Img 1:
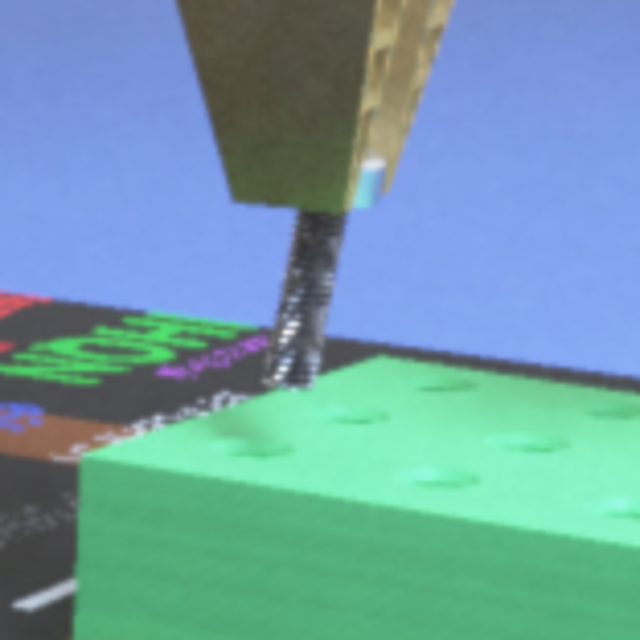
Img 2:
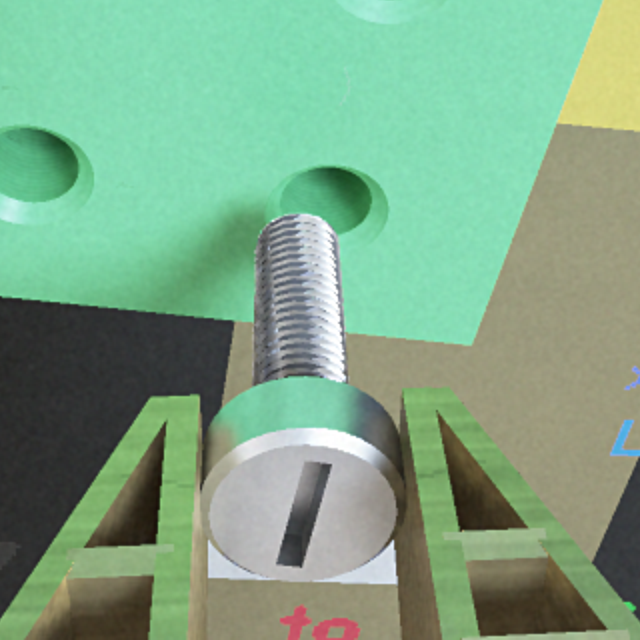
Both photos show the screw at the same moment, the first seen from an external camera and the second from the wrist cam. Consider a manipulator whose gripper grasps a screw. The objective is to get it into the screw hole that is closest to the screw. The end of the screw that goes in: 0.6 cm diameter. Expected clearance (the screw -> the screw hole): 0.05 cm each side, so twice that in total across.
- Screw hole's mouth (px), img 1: (252, 448)
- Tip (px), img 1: (287, 385)
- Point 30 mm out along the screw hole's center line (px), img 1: (264, 172)
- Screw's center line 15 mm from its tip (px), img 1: (314, 250)
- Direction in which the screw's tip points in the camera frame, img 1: [-0.19, 0.97, 0.18]
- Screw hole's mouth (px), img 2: (326, 212)
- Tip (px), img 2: (297, 245)
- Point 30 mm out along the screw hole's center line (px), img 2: (351, 546)
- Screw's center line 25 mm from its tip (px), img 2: (303, 498)
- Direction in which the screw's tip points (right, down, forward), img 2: [-0.07, -0.51, 0.86]
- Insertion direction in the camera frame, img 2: [-0.08, -0.63, 0.77]
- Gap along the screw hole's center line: 7 mm
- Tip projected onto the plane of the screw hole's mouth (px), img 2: (294, 184)
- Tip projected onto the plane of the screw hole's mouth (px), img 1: (284, 446)
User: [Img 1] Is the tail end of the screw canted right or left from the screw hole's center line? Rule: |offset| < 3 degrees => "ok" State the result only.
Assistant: Right
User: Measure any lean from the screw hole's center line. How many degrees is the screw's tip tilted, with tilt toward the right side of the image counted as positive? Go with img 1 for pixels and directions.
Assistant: -8°
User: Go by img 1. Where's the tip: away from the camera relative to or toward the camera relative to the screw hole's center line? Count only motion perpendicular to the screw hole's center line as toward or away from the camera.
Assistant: Away
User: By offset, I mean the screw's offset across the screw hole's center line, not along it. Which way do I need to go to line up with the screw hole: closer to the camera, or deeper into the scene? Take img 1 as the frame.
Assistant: Closer to the camera.
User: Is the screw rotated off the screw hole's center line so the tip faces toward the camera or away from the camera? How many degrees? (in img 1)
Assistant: Away, 1 degree
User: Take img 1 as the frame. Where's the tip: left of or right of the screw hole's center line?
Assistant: Right
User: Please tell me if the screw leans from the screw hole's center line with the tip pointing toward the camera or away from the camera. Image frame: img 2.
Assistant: Away
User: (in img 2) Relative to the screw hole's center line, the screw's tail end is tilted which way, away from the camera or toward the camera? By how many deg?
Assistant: Toward, 9 degrees
